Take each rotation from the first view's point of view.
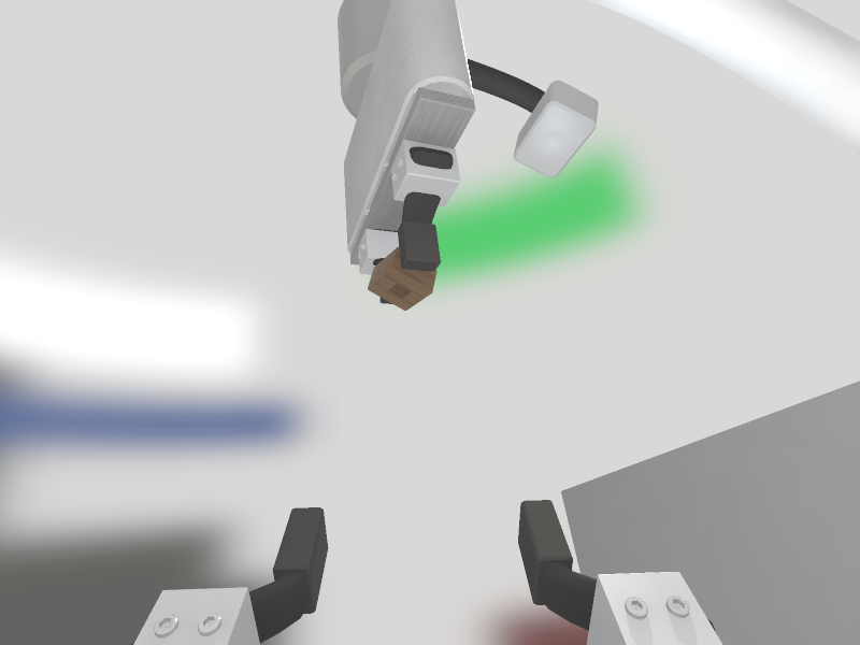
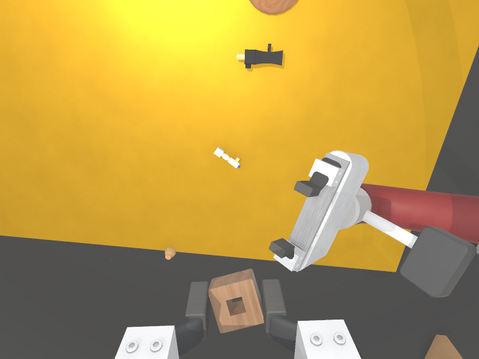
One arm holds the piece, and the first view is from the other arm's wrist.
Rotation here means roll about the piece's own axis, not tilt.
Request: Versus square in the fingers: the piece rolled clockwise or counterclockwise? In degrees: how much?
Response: 15° clockwise
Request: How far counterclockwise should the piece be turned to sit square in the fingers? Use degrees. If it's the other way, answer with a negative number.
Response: 15
